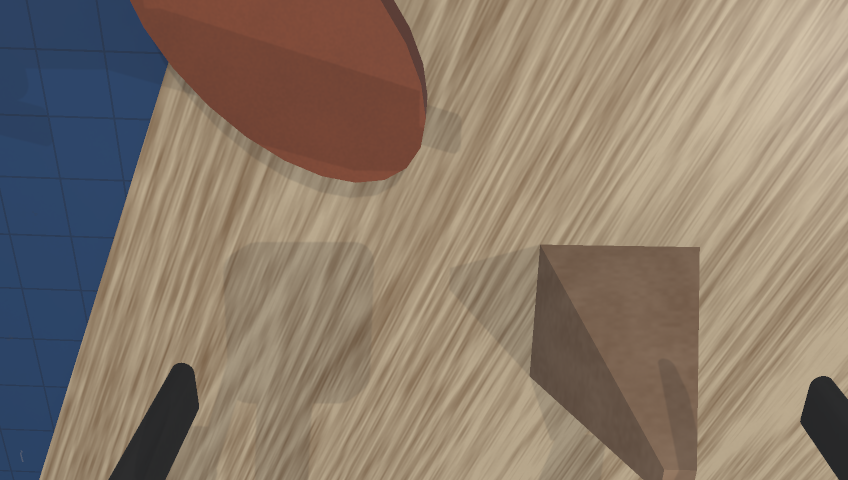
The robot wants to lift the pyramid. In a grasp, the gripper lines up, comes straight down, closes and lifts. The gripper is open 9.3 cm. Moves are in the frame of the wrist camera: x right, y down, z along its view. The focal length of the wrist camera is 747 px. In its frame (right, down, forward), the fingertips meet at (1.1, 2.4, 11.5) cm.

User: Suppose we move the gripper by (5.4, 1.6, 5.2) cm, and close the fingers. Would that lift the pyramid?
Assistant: Yes
